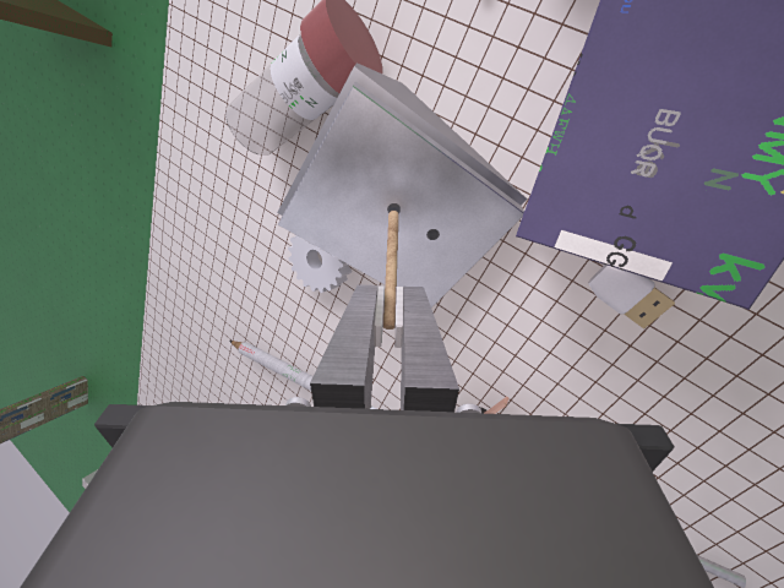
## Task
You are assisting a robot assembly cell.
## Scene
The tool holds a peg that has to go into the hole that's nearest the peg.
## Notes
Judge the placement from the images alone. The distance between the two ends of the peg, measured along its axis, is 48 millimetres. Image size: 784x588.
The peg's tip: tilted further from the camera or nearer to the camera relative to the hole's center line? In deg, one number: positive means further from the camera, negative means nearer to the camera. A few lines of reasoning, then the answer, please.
Tip at (393, 211)
30 mm back along its center line: (391, 279)
If it were straight, that would be at (391, 253)
The difference has a component of 30.5 px further from the camera
At about 2.44 px/mm, that's 30.5 / 2.44 = 12.5 mm
Its back end leans asin(12.5 / 30) = 25° that way, so its tip points nearer to the camera
Answer: -25
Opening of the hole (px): (394, 209)
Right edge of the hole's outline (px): (400, 209)
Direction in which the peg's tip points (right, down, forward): [0.04, -0.89, 0.45]
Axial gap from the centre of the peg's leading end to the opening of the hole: 0.4 mm
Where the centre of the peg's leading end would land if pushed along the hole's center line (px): (393, 211)
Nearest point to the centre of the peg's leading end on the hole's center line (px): (394, 209)
